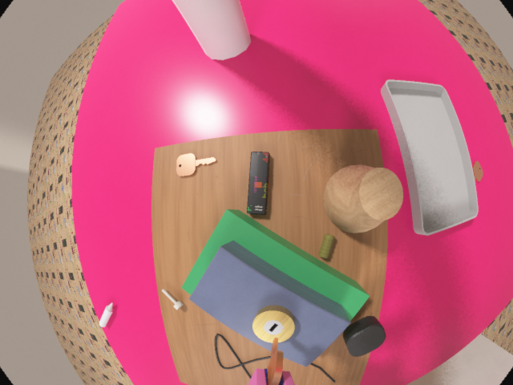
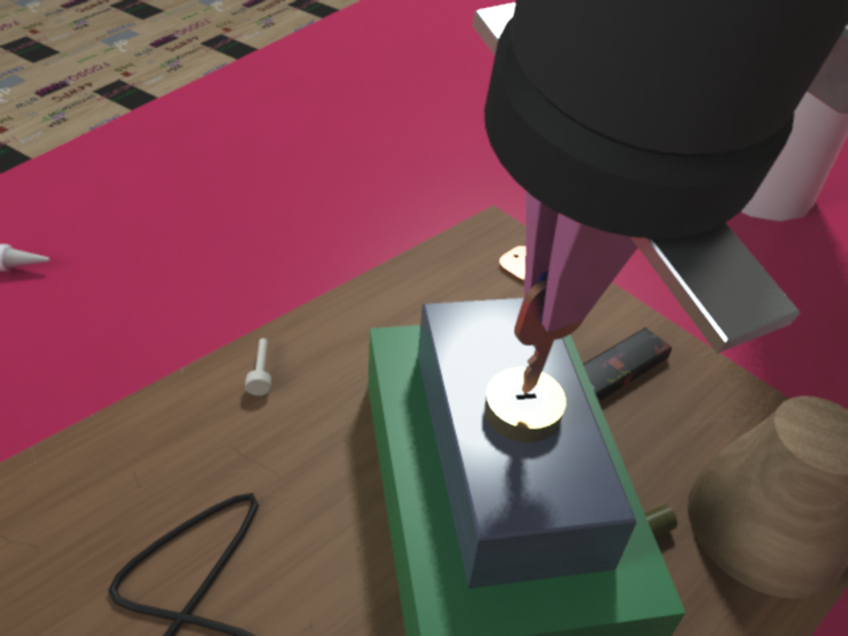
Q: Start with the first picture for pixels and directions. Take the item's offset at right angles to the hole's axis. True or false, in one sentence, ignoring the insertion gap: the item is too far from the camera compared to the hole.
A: True, it is too far from the camera.

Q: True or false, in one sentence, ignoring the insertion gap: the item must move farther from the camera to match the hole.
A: False, it must not move farther from the camera.

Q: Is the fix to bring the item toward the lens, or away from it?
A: Toward the lens, 5 mm.

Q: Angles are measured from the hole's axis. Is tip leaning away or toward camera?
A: away

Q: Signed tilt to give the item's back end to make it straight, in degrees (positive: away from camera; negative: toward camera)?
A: +5.7°

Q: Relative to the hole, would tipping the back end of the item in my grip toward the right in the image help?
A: No

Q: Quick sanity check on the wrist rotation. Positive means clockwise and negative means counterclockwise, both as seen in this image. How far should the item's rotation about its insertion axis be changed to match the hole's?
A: 16.6°

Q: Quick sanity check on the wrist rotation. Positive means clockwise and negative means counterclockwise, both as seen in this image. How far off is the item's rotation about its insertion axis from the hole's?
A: -16.6°

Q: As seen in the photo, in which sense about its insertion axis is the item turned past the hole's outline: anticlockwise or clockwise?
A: anticlockwise

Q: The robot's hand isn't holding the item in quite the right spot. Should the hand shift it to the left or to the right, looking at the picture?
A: It should shift it to the left.

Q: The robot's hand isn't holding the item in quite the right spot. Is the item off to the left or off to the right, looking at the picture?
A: It's off to the right.
